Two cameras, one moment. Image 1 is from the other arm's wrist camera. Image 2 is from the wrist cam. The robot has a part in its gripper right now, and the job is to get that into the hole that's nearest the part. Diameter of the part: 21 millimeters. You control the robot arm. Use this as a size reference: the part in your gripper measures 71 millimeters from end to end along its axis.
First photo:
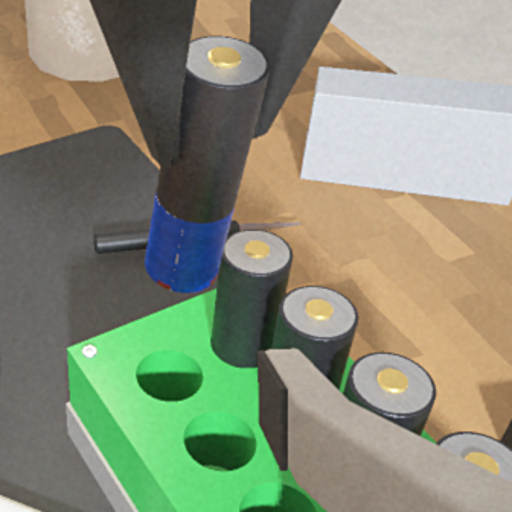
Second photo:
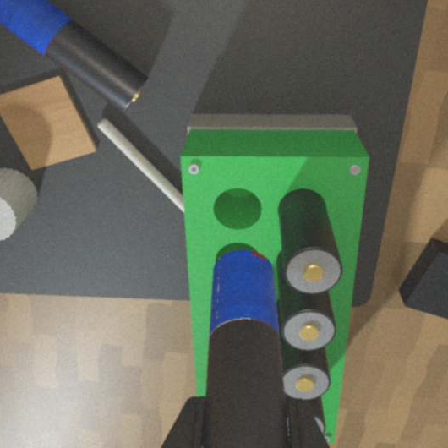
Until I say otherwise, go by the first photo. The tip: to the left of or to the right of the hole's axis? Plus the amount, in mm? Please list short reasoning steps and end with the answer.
Tip at (181, 266), hole at (169, 375)
Gap along the axis ≈ 44.1 mm
Pushed straight in, it lands at (174, 366)
Its miss has a component of 4.2 px right
Scale that way ≈ 3.15 px/mm
Offset = 4.2 / 3.15 = 1.3 mm
Answer: right, 1.3 mm

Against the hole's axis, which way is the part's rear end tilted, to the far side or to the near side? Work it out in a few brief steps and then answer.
Tip at (181, 266)
50 mm back along its center line: (209, 129)
If it were straight, that would be at (191, 119)
The difference has a component of 8.3 px to the near side
At about 2.24 px/mm, that's 8.3 / 2.24 = 3.7 mm
Its rear end leans asin(3.7 / 50) = 4° that way, so its tip points to the far side
Answer: near side

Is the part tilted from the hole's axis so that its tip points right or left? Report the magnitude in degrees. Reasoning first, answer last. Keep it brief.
Tip at (181, 266)
50 mm back along its center line: (209, 129)
If it were straight, that would be at (191, 119)
The difference has a component of 18.8 px right
At about 4.11 px/mm, that's 18.8 / 4.11 = 4.6 mm
Its rear end leans asin(4.6 / 50) = 5° that way, so its tip points left
Answer: left, 5°

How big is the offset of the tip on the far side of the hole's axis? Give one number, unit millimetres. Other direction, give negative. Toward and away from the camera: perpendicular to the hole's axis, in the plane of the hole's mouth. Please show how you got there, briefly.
The first photo: tip at (181, 266), hole at (169, 375)
The second photo: tip at (243, 271), hole at (237, 209)
Let g be the gap along the axis, d the offset away from the first photo's camera, and s the offset to the right in the first photo
s ≈ 1.3 mm
In the first photo it looks 31.3 mm out along the axis: 0.64 g + 0.77 d = 31.3
In the second photo it looks 21.2 mm out along the axis: 0.53 g - 0.72 d + 0.44 s = 21.2
Solving: g = 44.2 mm, d = 3.9 mm
Answer: 3.9

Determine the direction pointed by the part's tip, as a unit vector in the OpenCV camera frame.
[-0.03, 0.69, 0.73]

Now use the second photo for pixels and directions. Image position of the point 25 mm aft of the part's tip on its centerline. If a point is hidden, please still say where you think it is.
(244, 333)

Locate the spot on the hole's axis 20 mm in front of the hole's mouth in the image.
(236, 236)

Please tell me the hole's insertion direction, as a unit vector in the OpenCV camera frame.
[0.01, -0.40, 0.91]

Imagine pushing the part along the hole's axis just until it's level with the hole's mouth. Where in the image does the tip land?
(245, 204)

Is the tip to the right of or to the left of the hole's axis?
right

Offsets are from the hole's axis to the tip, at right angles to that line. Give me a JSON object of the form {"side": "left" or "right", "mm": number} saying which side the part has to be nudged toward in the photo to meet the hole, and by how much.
{"side": "left", "mm": 3.2}

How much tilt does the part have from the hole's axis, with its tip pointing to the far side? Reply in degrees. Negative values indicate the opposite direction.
-6

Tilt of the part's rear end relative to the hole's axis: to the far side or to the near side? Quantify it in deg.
far side, 6°
